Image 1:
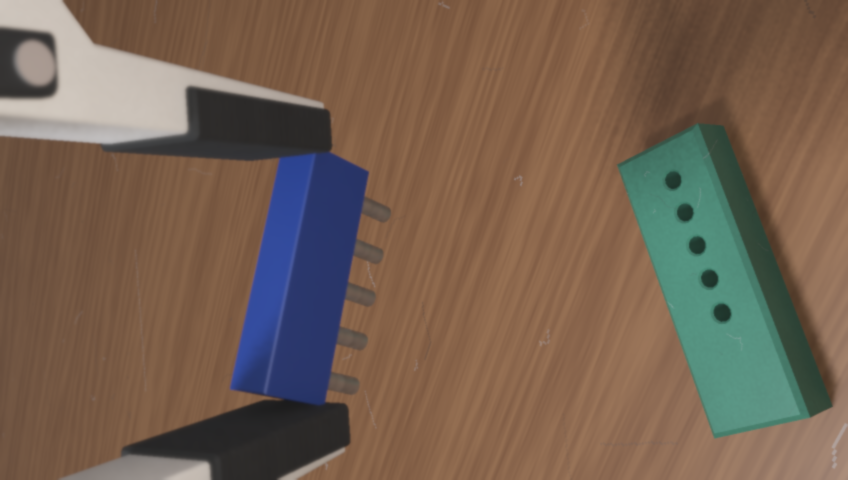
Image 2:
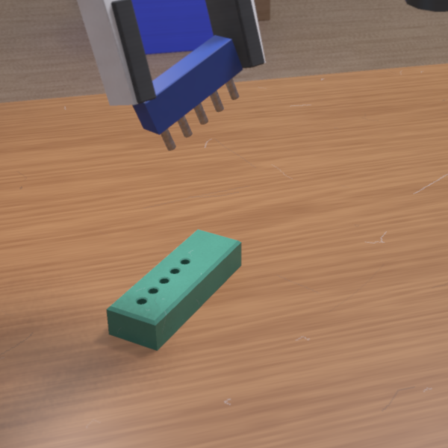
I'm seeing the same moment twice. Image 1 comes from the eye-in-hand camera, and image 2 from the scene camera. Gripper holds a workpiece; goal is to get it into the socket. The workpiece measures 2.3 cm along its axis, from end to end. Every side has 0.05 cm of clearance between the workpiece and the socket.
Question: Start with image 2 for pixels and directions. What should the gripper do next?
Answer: Swing the workpiece's tail end 18° to the right and 8° further from the camera, pivoting on its leading end. Roll it 19° anticlockwise, as seen from its tail end. Shift the workpiece 18.1 mm to the left and 15.5 mm further from the camera. Then push it straight in.
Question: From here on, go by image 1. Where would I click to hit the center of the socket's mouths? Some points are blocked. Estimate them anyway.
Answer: (696, 245)
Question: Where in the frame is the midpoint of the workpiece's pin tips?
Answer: (369, 298)
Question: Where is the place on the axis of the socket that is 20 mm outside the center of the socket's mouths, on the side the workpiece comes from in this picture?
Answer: (649, 250)
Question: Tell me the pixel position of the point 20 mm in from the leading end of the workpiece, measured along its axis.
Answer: (287, 270)
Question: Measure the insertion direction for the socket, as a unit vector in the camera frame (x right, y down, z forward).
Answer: [0.71, -0.05, 0.70]
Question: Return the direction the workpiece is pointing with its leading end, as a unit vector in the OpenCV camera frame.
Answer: [0.63, 0.28, 0.73]
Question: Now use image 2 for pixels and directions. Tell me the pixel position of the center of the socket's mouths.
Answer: (164, 280)
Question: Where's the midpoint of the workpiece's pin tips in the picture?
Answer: (204, 122)
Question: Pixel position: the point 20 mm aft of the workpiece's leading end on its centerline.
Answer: (184, 75)
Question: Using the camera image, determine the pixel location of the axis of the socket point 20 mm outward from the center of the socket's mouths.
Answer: (161, 239)
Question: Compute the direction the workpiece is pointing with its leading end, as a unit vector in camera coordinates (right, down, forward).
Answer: [0.25, 0.75, 0.61]
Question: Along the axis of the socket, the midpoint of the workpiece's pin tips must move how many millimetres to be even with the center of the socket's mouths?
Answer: 77.7 mm
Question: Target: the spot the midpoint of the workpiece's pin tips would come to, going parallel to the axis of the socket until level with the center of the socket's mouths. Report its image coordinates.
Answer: (210, 299)
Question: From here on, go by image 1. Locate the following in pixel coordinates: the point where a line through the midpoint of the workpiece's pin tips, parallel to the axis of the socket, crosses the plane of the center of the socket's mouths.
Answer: (609, 267)
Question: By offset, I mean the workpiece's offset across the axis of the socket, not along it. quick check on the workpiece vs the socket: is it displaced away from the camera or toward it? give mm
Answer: away from the camera, 23.6 mm
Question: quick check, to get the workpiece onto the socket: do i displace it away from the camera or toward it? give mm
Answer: toward the camera, 23.6 mm
